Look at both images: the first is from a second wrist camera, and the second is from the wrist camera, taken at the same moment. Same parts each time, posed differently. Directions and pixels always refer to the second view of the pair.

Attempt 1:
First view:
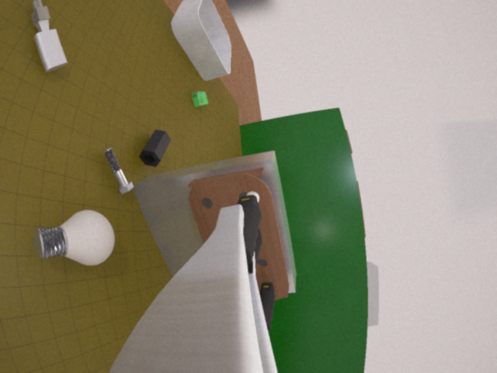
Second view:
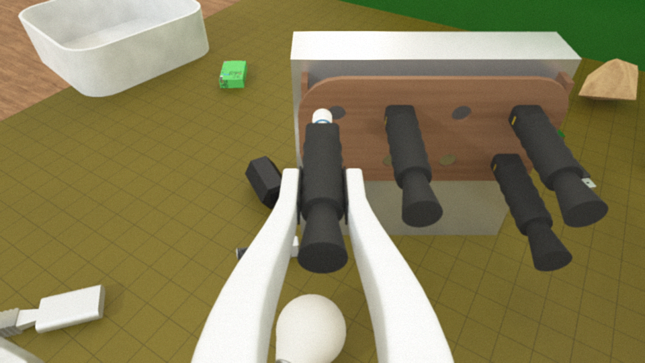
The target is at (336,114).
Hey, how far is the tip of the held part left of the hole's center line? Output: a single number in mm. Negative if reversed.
+6
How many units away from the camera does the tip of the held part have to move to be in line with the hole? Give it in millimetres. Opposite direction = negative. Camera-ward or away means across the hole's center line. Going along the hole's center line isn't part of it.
+10
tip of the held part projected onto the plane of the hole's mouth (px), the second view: (322,95)
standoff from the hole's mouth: 16 mm

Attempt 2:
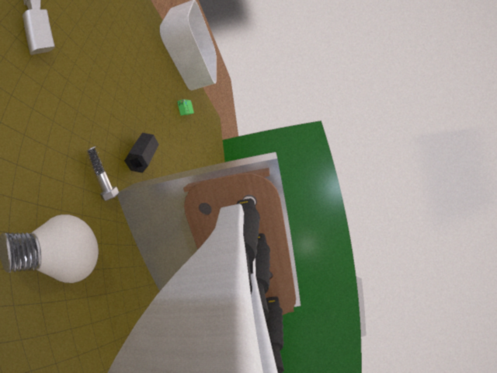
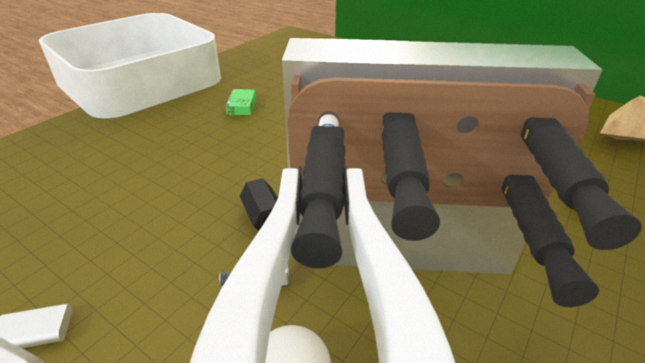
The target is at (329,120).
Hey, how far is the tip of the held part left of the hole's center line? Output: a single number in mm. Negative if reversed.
0
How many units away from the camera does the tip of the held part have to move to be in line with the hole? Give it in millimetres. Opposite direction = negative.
0
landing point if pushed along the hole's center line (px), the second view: (329,121)
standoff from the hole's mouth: 1 mm
